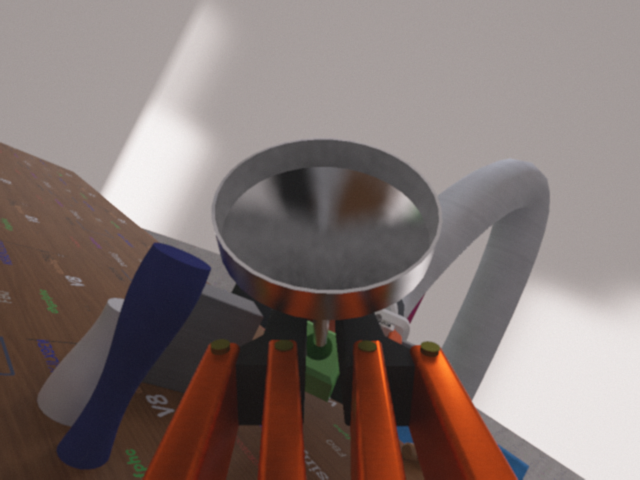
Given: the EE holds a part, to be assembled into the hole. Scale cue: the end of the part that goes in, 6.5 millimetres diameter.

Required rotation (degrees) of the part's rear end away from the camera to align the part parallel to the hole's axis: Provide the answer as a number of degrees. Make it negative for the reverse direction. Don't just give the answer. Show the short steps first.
Tip at (320, 340)
50 mm back along its center line: (324, 254)
If it were straight, that would be at (336, 254)
The difference has a component of 1.7 px closer to the camera
At about 2.58 px/mm, that's 1.7 / 2.58 = 0.7 mm
Its rear end leans asin(0.7 / 50) = 1° that way, so its tip points farther from the camera
Answer: 1
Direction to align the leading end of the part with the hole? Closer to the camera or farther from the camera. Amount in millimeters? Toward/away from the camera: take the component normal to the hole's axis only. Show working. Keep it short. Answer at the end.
Tip at (320, 340), hole at (317, 346)
Gap along the axis ≈ 15.4 mm
Pushed straight in, it lands at (316, 359)
Its miss has a component of 12.9 px closer to the camera
Scale that way ≈ 2.22 px/mm
Offset = 12.9 / 2.22 = 5.8 mm
Answer: 5.8 mm farther
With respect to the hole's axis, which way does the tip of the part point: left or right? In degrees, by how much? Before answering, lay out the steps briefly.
Tip at (320, 340)
50 mm back along its center line: (324, 254)
If it were straight, that would be at (336, 254)
The difference has a component of 12.3 px left
At about 3.46 px/mm, that's 12.3 / 3.46 = 3.6 mm
Its rear end leans asin(3.6 / 50) = 4° that way, so its tip points right
Answer: 4° right
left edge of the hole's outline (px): (302, 343)
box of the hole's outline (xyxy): [302, 332, 332, 360]
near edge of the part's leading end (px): (319, 346)
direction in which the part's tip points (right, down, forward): [-0.02, 0.68, 0.73]
